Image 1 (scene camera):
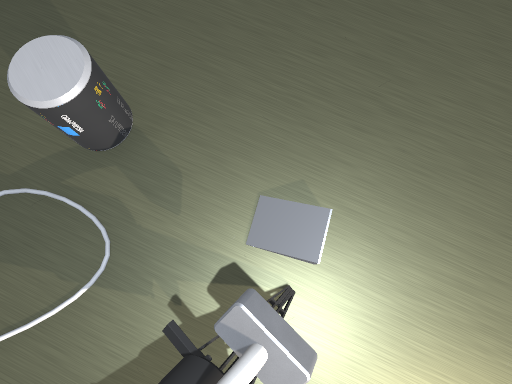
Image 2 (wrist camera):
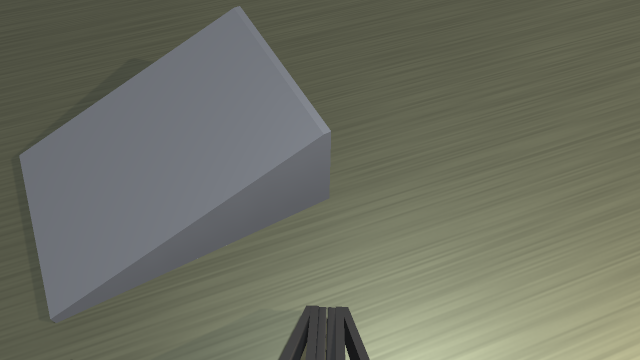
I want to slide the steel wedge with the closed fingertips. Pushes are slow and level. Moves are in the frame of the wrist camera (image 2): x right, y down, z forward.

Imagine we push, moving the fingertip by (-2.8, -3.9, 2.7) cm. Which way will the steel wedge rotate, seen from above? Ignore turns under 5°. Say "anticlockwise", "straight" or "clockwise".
anticlockwise
